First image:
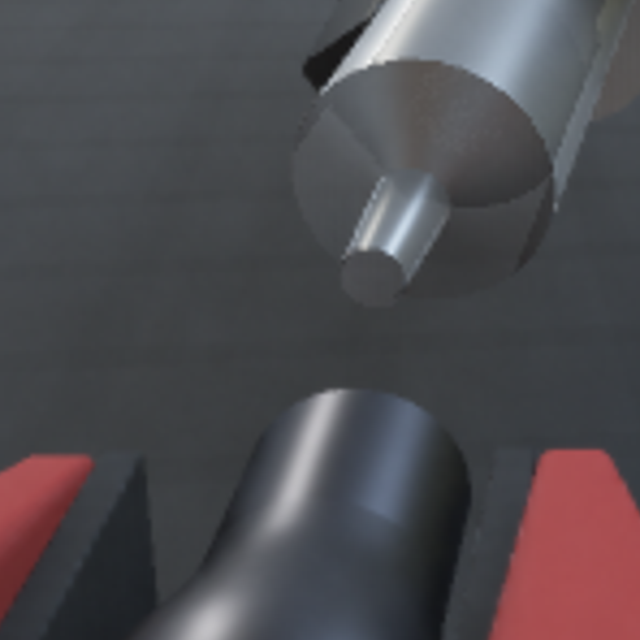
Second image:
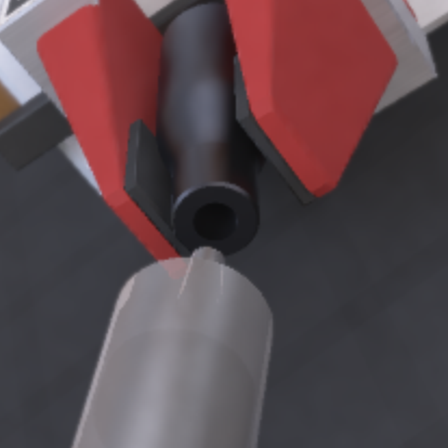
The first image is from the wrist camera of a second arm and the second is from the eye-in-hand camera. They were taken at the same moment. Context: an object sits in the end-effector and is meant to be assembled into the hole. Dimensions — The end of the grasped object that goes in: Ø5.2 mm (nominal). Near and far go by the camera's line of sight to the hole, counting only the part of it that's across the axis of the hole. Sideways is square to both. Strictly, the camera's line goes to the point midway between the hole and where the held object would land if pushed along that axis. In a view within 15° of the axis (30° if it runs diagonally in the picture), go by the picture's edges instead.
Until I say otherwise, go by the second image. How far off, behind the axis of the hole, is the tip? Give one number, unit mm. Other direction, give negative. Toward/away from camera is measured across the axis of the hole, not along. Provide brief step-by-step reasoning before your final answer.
The second image: tip at (207, 261), hole at (215, 221)
The first image: tip at (372, 277), hole at (360, 486)
Let g be the gap along the axis, d the offset away from the second image's camera, and s the offset to the right in the second image
s ≈ -0.9 mm
In the second image it looks 4.7 mm out along the axis: 0.54 g + 0.84 d = 4.7
In the first image it looks 11.8 mm out along the axis: 0.55 g - 0.49 d - 0.68 s = 11.8
Solving: g = 16.1 mm, d = -4.8 mm
So: -4.8
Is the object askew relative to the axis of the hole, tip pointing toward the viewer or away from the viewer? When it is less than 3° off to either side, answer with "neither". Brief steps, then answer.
If it were straight, the object would be seen about 35° from end-on
It's seen about 35° from end-on
Its tail end leans 35 - 35 = 0°
So: neither
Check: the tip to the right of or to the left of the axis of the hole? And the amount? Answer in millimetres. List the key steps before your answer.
Tip at (207, 261), hole at (215, 221)
Gap along the axis ≈ 16.0 mm
Pushed straight in, it lands at (207, 190)
Its miss has a component of 7.2 px to the left
Scale that way ≈ 7.55 px/mm
Offset = 7.2 / 7.55 = 1.0 mm
So: Left, 1.0 mm
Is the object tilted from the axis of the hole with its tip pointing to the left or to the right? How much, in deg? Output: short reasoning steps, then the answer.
Tip at (207, 261)
30 mm back along its center line: (171, 424)
If it were straight, that would be at (208, 427)
The difference has a component of 36.8 px to the left
At about 9.63 px/mm, that's 36.8 / 9.63 = 3.8 mm
Its tail end leans asin(3.8 / 30) = 7° that way, so its tip points to the right
So: Right, 7°
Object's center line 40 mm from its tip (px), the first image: (505, 26)
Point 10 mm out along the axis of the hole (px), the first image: (391, 392)
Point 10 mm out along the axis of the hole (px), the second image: (215, 265)
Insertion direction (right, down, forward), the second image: [0.00, -0.67, 0.74]
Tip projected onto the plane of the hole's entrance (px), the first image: (318, 411)
